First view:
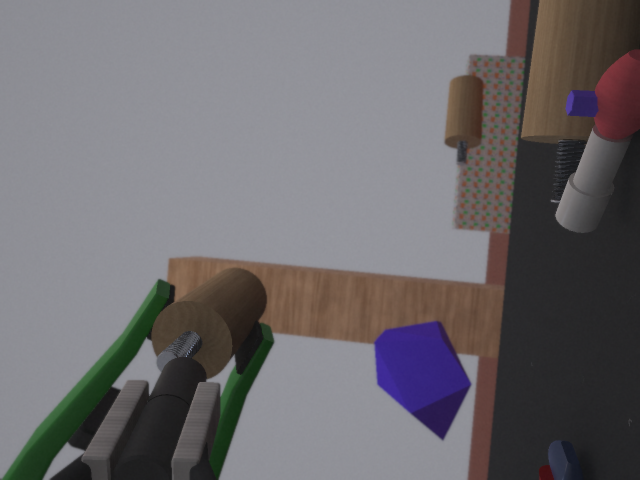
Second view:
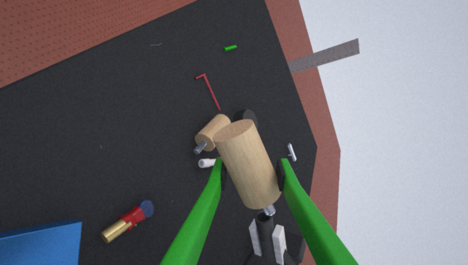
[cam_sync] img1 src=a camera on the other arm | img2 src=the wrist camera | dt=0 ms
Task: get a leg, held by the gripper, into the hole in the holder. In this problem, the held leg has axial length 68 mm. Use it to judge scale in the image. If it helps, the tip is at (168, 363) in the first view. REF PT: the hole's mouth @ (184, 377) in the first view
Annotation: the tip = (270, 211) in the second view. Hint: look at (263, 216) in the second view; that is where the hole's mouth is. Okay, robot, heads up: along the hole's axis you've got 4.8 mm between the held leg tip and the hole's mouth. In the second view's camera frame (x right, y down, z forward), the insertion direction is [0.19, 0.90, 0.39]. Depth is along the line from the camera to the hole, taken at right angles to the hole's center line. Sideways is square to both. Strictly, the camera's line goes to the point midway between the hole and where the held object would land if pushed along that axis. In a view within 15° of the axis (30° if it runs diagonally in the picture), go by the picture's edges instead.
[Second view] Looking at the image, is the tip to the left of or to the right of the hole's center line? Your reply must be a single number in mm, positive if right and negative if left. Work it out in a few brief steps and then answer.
Tip at (270, 211), hole at (263, 216)
Gap along the axis ≈ 4.8 mm
Pushed straight in, it lands at (271, 216)
Its miss has a component of 7.7 px right
Scale that way ≈ 1.38 px/mm
Offset = 7.7 / 1.38 = 5.6 mm
=> 5.6
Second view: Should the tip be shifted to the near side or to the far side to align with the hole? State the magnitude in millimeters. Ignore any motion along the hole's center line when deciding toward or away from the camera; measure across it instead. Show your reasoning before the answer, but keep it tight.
Tip at (270, 211), hole at (263, 216)
Gap along the axis ≈ 4.8 mm
Pushed straight in, it lands at (271, 216)
Its miss has a component of 1.8 px to the near side
Scale that way ≈ 1.09 px/mm
Offset = 1.8 / 1.09 = 1.7 mm
=> Far side, 1.7 mm
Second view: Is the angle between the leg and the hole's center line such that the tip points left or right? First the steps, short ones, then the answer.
Tip at (270, 211)
50 mm back along its center line: (243, 154)
If it were straight, that would be at (260, 150)
The difference has a component of 16.7 px left
At about 1.62 px/mm, that's 16.7 / 1.62 = 10.3 mm
Its back end leans asin(10.3 / 50) = 12° that way, so its tip points right
=> Right
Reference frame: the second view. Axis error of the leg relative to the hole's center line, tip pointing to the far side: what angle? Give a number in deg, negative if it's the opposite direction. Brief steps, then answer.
Tip at (270, 211)
50 mm back along its center line: (243, 154)
If it were straight, that would be at (260, 150)
The difference has a component of 0.4 px to the far side
At about 0.79 px/mm, that's 0.4 / 0.79 = 0.5 mm
Its back end leans asin(0.5 / 50) = 1° that way, so its tip points to the near side
=> -1
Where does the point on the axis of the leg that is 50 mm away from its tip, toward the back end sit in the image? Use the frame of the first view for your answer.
(223, 311)
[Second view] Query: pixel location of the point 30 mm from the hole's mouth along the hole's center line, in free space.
(256, 183)
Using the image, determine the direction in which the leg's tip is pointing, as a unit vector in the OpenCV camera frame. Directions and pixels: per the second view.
[0.38, 0.85, 0.36]
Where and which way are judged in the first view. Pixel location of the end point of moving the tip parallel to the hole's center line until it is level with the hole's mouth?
(164, 372)
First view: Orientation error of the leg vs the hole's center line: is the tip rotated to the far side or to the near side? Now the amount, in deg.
Near side, 1°
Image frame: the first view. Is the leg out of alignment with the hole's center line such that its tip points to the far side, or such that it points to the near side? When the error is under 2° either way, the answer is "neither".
neither
